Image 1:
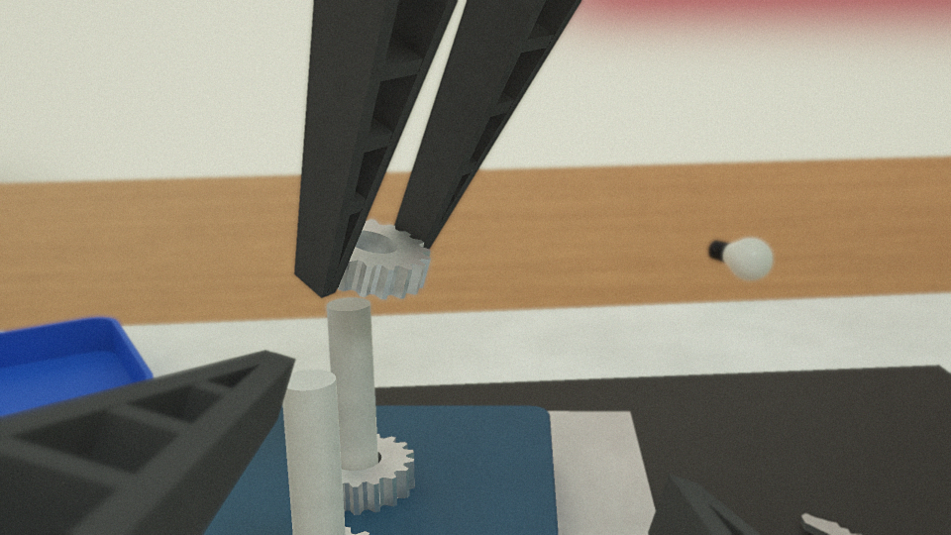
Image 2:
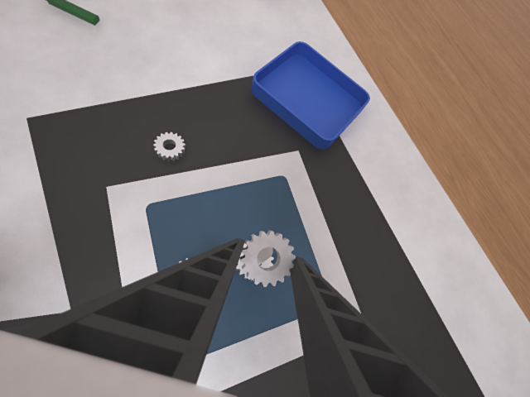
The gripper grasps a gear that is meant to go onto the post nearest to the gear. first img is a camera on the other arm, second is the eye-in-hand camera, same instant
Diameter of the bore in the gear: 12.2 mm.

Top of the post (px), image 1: (348, 304)
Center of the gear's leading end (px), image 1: (364, 270)
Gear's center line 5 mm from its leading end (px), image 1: (369, 251)
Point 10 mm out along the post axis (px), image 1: (346, 263)
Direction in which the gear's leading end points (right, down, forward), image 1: [-0.26, 0.89, 0.37]
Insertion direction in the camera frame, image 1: [0.01, 0.96, 0.28]
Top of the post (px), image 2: (264, 250)
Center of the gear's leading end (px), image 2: (266, 256)
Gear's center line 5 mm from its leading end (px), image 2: (267, 258)
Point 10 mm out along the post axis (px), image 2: (267, 247)
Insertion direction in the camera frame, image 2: [-0.19, 0.32, 0.93]
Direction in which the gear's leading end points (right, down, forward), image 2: [-0.18, 0.03, 0.98]
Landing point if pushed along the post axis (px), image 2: (263, 258)
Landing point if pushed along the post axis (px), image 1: (366, 306)
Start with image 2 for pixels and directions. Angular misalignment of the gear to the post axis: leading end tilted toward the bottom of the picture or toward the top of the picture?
Up
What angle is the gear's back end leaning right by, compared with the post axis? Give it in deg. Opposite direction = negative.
0
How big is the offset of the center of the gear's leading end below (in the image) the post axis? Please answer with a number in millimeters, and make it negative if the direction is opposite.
+4.8
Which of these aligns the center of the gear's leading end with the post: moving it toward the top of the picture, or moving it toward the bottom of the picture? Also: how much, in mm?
Up, 4.8 mm
